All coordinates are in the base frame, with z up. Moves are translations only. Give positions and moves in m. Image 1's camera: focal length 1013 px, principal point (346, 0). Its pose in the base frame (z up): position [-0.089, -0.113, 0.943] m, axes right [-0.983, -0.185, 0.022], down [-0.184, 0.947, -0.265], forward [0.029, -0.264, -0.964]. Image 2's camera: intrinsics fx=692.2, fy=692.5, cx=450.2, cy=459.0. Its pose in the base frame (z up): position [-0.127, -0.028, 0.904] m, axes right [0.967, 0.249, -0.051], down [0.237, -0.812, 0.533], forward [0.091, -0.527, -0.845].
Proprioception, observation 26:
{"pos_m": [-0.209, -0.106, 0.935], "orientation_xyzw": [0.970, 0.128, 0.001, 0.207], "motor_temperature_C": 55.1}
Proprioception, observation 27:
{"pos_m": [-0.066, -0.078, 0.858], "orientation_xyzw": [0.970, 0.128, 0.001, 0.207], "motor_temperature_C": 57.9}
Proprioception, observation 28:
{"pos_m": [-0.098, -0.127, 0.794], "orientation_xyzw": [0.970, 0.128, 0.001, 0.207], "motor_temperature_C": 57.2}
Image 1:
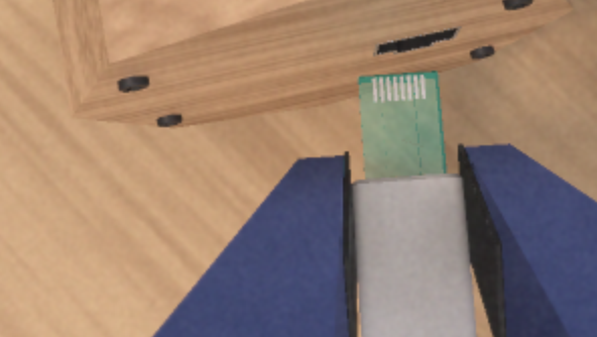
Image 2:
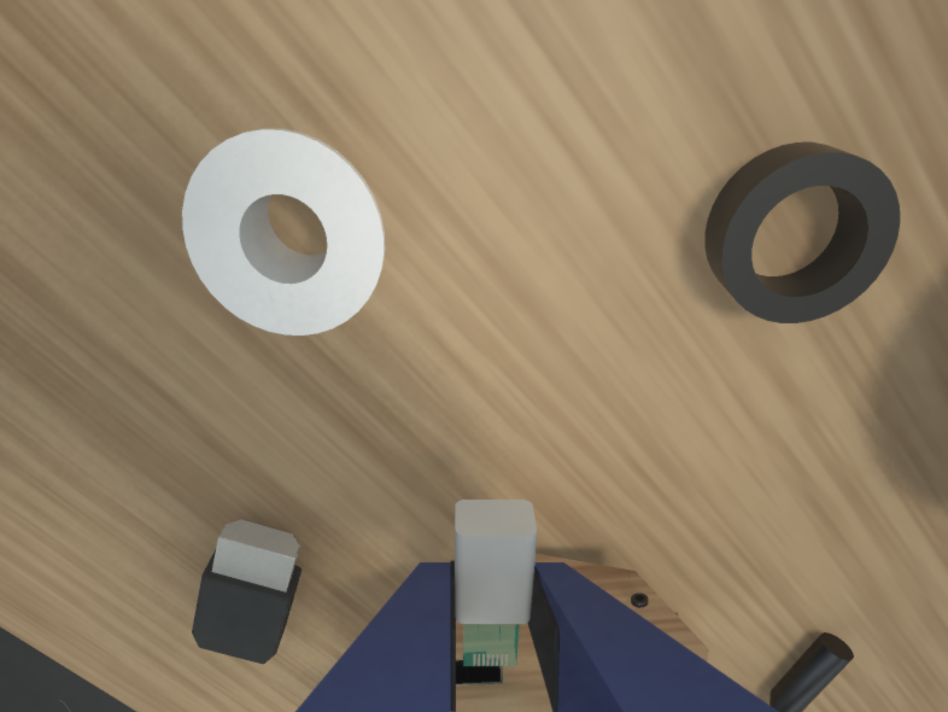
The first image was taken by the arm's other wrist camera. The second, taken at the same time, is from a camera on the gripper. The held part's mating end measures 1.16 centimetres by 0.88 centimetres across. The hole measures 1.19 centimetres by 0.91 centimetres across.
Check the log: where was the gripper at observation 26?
[-0.209, -0.106, 0.935]

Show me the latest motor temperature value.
57.2 C

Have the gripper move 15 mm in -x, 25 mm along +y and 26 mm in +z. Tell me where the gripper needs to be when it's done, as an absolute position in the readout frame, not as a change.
[-0.113, -0.102, 0.820]

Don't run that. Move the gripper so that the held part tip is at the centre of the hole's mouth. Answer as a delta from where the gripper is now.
[-0.002, -0.006, 0.000]
